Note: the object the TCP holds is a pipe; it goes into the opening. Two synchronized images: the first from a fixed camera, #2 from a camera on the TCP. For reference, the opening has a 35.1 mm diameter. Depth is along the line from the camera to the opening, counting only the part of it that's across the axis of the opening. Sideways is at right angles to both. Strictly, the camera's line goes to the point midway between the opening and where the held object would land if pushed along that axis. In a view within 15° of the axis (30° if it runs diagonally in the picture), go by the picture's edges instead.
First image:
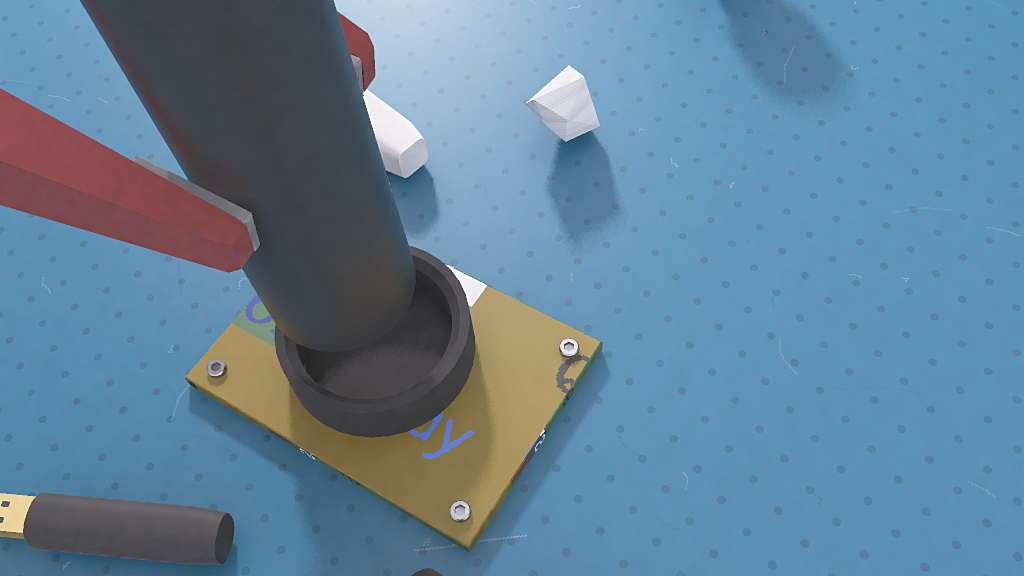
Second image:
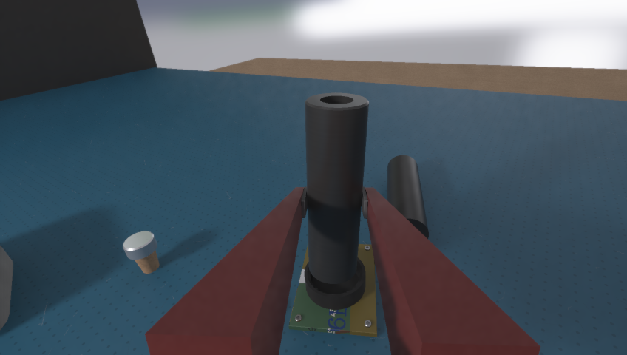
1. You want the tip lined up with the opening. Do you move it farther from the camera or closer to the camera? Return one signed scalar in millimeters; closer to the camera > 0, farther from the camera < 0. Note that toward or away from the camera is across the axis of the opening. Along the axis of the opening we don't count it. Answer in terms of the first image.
5
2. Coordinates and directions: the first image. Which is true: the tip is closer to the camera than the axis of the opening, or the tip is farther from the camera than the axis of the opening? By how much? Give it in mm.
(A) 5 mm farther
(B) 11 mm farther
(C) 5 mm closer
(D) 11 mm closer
A
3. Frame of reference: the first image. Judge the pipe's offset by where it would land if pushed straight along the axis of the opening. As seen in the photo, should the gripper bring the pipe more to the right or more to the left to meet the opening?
It should bring it more to the right.
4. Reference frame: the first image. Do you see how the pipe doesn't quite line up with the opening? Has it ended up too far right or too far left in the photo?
It's ended up too far left.
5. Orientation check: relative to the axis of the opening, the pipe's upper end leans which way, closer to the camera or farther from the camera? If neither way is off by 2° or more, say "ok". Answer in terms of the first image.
Closer
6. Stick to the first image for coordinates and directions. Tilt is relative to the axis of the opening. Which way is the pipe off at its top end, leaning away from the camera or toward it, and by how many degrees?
Toward the camera, 4°
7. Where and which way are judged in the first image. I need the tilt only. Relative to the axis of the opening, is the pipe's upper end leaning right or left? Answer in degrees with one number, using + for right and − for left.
-1
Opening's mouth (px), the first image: (371, 323)
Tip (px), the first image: (340, 282)
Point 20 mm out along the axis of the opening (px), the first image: (354, 274)
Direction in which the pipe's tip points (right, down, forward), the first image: [0.07, 0.46, 0.89]
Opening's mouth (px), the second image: (334, 271)
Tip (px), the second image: (332, 265)
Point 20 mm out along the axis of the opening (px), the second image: (333, 250)
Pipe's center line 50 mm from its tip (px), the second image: (334, 202)
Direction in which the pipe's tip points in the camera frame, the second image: [0.01, 0.89, 0.46]
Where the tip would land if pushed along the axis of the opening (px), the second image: (333, 277)
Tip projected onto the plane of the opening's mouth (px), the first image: (351, 311)
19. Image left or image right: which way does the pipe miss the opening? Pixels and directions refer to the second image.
Image left
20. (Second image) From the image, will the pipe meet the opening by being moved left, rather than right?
No
